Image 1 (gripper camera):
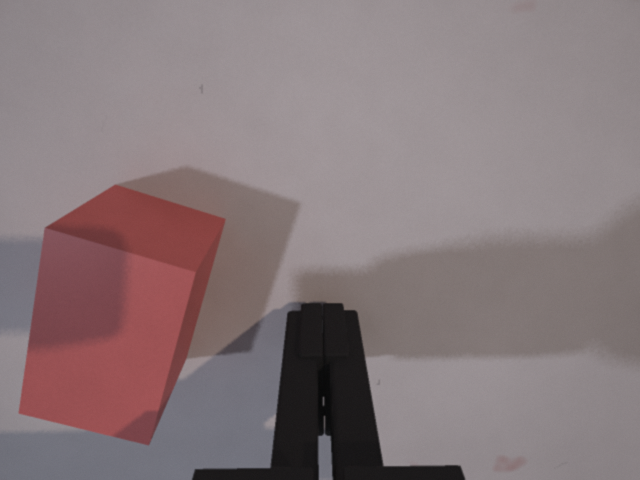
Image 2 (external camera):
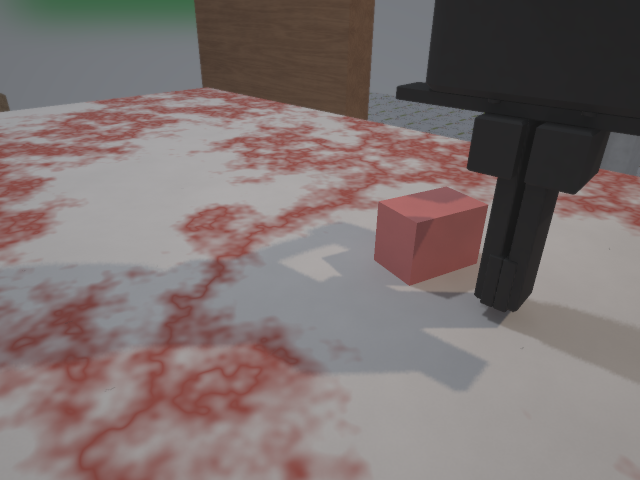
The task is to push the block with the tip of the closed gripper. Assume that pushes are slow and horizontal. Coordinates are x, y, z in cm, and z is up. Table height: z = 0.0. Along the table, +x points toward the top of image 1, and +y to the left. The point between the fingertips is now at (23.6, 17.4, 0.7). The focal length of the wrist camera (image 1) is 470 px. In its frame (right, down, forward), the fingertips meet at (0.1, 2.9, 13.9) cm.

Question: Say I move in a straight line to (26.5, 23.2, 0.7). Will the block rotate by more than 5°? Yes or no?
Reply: Yes
